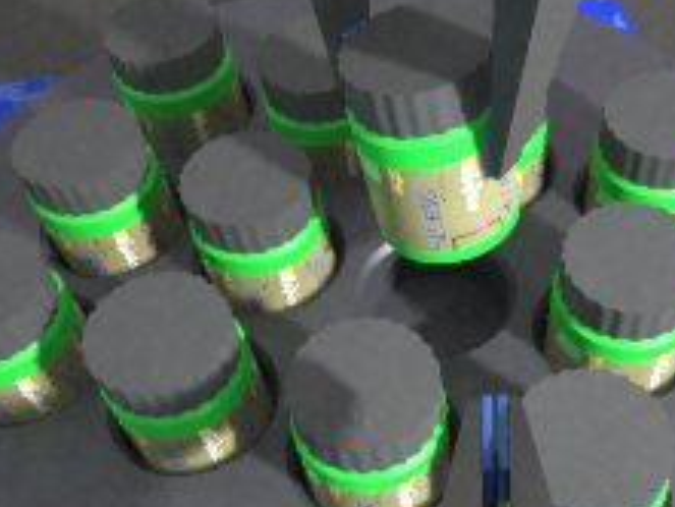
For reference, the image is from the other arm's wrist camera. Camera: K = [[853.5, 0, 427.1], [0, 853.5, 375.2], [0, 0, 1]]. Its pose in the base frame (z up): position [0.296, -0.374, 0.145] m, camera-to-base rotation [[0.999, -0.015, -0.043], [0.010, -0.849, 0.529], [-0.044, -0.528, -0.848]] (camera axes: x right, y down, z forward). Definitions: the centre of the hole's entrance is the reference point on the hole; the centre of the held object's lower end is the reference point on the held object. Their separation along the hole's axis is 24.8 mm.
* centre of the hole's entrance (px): (435, 290)
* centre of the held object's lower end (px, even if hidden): (449, 216)
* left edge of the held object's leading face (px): (388, 225)
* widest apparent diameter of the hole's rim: 148 px
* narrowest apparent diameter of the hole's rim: 118 px
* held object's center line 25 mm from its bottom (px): (435, 145)
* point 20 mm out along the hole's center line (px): (432, 246)
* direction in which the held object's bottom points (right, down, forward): [0.17, 0.59, 0.79]
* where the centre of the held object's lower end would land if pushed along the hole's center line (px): (451, 272)
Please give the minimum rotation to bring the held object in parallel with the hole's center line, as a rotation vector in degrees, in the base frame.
[5, 7, 0]
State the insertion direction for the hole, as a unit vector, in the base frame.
[0.00, 0.00, -1.00]
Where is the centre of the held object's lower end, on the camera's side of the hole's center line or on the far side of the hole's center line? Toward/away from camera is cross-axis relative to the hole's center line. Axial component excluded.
far side
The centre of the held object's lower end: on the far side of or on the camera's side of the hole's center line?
far side
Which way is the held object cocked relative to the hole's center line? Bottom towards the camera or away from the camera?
towards
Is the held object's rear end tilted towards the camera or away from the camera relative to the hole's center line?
away
